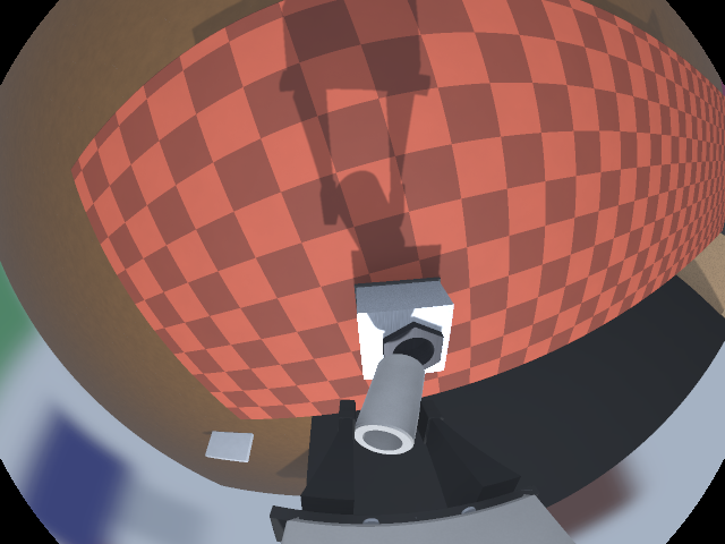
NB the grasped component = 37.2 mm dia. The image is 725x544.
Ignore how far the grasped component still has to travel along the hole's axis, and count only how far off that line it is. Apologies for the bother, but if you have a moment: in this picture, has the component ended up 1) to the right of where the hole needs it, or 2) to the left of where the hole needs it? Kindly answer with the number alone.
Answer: 2

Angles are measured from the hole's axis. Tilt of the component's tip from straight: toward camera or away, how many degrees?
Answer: Away, 7°

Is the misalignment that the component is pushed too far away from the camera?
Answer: No

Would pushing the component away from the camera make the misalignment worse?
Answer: No

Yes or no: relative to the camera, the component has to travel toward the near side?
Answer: No

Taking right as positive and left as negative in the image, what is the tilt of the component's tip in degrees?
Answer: 17°

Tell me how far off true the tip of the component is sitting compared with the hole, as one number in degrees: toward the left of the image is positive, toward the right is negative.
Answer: -17°
